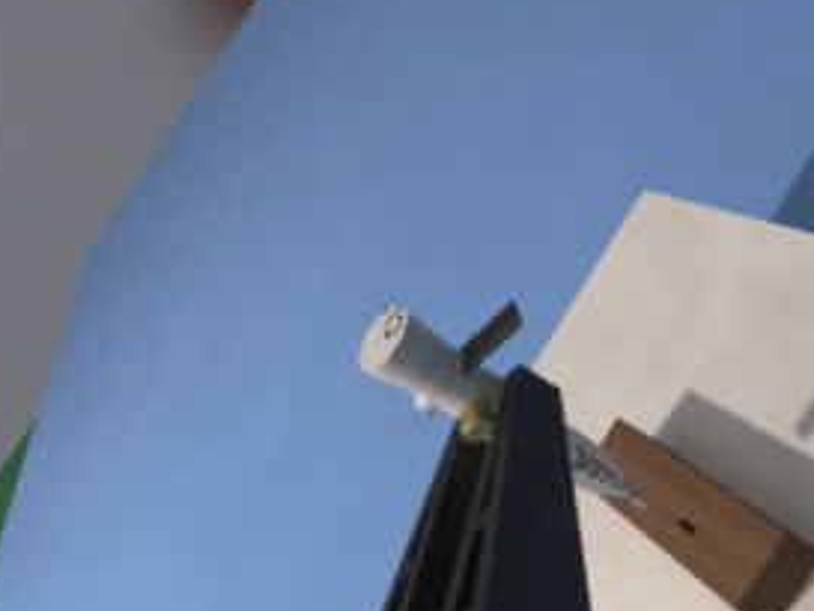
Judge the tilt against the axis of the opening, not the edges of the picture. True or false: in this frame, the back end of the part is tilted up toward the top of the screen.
True
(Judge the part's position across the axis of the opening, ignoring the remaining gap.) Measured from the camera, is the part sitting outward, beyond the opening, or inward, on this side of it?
Outward
